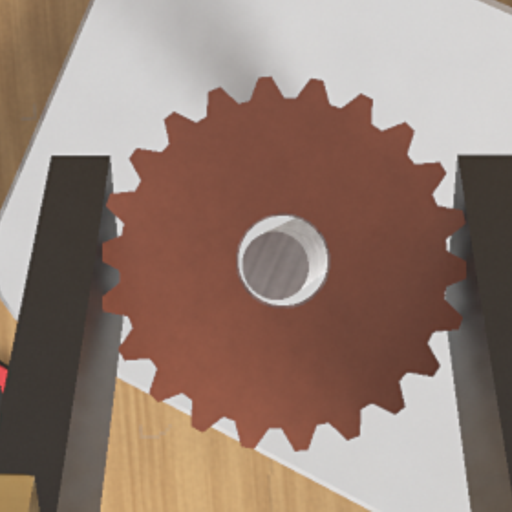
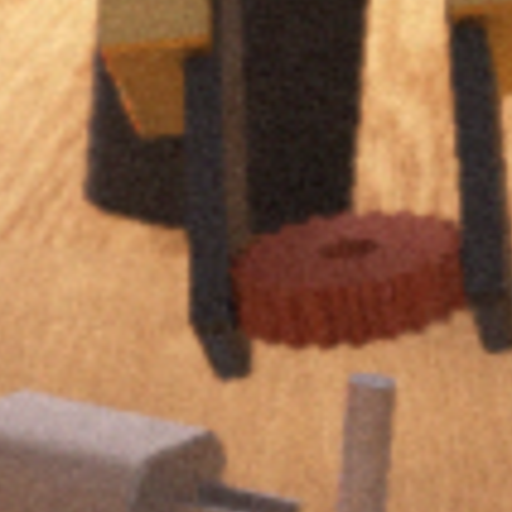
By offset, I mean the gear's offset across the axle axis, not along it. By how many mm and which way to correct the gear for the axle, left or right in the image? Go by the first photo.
2.9 mm left
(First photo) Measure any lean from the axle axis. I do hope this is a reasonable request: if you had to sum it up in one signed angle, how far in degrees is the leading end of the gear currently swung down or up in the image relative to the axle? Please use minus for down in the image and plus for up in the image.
-6.9°
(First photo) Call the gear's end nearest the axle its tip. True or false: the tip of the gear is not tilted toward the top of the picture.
True
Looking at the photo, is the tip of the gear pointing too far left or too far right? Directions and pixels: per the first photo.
It's pointing too far left.
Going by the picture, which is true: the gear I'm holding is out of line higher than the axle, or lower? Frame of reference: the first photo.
higher
